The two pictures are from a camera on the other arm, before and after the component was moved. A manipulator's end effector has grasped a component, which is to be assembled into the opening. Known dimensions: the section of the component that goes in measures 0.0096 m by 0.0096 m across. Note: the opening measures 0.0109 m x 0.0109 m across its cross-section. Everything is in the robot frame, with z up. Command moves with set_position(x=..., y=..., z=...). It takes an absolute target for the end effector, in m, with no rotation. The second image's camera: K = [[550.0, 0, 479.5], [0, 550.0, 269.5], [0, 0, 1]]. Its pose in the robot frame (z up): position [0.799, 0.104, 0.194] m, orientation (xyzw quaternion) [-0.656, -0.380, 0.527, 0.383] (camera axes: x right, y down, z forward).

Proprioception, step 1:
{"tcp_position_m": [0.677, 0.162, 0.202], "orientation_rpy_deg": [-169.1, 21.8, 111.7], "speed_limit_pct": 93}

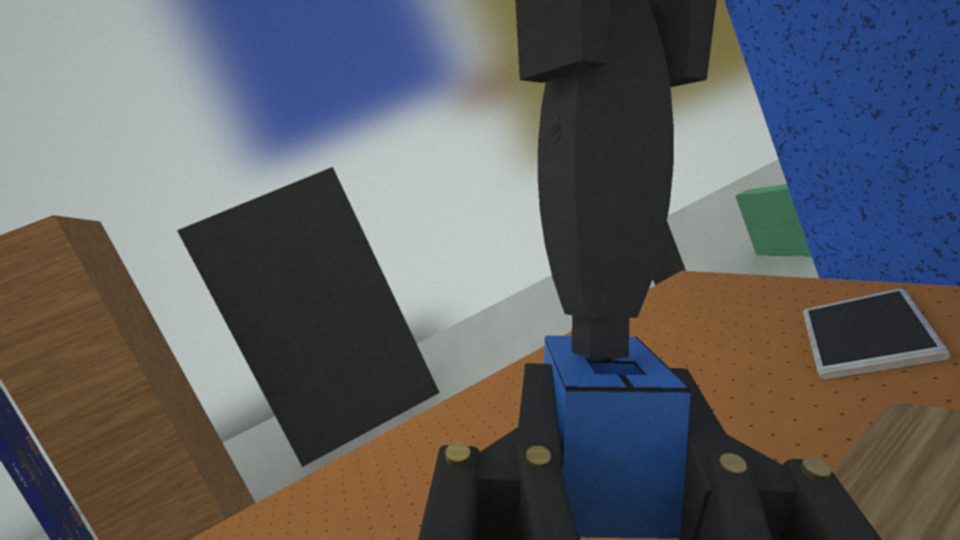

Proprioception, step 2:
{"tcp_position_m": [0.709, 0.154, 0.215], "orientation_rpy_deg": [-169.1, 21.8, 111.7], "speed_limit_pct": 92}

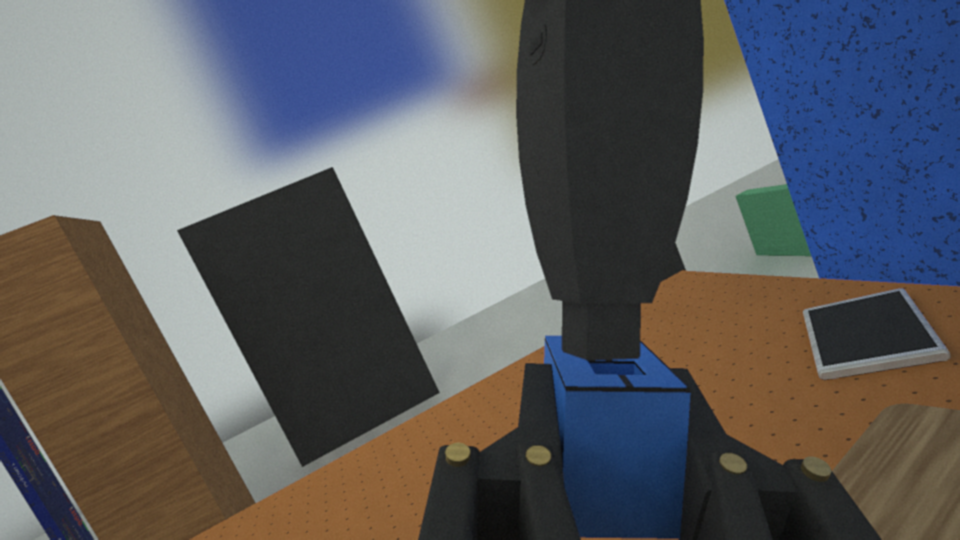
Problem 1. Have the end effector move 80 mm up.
set_position(x=0.709, y=0.154, z=0.295)
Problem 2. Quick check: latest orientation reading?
[-169.1, 21.8, 111.7]
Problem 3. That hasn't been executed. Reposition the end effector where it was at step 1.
set_position(x=0.677, y=0.162, z=0.202)
